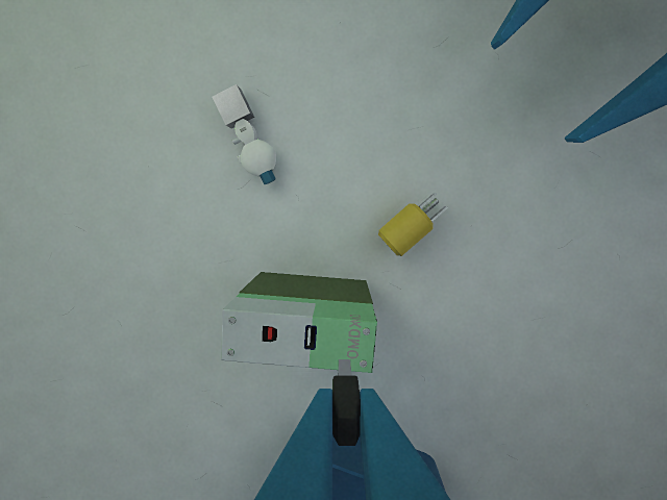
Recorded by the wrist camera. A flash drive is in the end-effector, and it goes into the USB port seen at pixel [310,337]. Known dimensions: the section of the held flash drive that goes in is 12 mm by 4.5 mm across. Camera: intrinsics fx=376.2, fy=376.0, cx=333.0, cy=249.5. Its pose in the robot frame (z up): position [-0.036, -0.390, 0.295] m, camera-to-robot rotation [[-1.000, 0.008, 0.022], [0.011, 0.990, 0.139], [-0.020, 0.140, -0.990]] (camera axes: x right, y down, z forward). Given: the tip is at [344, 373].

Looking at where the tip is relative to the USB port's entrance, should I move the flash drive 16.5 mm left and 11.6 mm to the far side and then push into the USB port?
Not yet. Swing the flash drive's tail end 6° to the near side, pivoting on its tip. Roll it 4° clockwise, as seen from its tail end. Then make that move, and push it straight in.
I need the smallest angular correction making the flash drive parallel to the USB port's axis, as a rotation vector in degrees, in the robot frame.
[6, 1, 0]
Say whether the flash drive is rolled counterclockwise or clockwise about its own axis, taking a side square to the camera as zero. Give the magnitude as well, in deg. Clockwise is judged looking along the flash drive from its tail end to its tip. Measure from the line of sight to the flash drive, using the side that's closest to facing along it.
Clockwise, 3°
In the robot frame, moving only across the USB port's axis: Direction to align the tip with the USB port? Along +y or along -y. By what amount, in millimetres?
+y, 9.6 mm
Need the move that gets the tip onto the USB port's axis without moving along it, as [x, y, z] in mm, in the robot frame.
[17.8, 9.6, 0.0]
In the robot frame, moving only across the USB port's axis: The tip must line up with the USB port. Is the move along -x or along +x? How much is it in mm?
+x, 17.8 mm
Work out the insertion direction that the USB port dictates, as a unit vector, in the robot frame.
[0.00, 0.00, -1.00]
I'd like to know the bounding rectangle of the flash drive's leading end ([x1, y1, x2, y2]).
[338, 359, 350, 387]
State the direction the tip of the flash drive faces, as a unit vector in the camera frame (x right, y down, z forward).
[0.00, -0.24, 0.97]
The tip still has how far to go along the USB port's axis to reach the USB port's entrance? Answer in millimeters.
61.5 mm
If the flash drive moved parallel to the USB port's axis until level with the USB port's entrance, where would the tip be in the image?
[343, 320]
